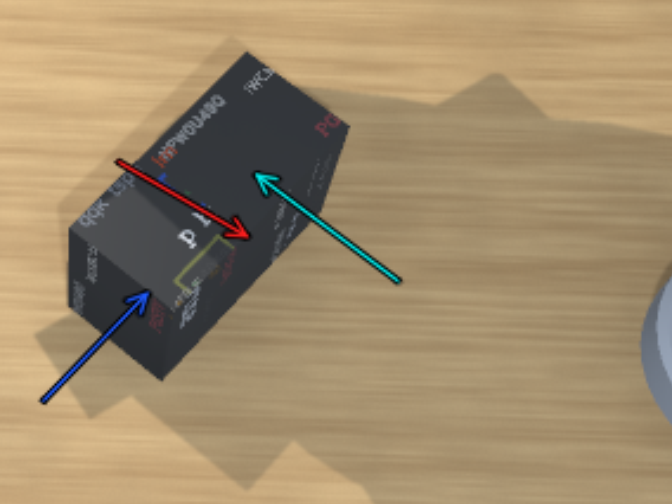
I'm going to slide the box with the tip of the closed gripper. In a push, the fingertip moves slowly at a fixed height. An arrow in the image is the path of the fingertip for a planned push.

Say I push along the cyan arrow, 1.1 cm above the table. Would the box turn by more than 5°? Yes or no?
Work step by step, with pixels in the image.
The push goes from (398, 281) to (257, 175).
In the image, it goes mostly left.
The center of mass is at (203, 219). Projected to the push's height, it's at (198, 245).
The push's line passes above the center of mass.
Pushing left, above the center of mass, turns it counterclockwise.
Answer: Yes
